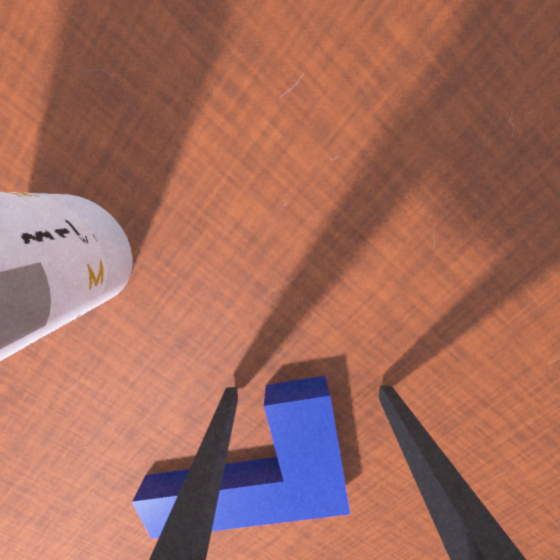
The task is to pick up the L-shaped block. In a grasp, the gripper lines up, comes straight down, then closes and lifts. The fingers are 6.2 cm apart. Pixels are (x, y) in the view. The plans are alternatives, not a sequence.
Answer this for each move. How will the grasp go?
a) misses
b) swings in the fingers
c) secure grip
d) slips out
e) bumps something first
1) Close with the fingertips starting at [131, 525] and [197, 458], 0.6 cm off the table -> d
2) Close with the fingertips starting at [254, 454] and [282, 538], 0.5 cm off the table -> c
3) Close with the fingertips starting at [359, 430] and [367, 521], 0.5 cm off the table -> a
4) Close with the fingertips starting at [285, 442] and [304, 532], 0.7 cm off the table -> e
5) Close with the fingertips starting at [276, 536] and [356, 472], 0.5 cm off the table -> d
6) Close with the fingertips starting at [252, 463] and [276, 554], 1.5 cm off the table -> a
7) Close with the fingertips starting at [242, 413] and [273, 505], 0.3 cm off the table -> c
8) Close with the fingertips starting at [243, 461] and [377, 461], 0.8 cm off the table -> c
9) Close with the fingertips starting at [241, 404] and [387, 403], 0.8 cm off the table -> c
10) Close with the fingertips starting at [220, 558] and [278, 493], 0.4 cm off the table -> e
